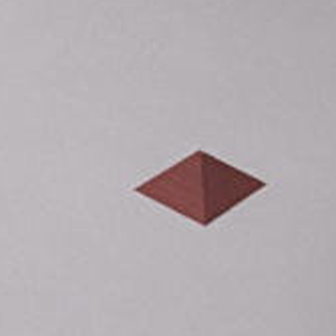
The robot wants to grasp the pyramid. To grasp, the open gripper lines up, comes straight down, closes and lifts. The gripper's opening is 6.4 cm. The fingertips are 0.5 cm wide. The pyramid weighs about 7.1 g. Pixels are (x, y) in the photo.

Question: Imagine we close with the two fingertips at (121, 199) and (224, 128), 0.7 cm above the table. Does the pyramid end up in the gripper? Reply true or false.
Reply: false
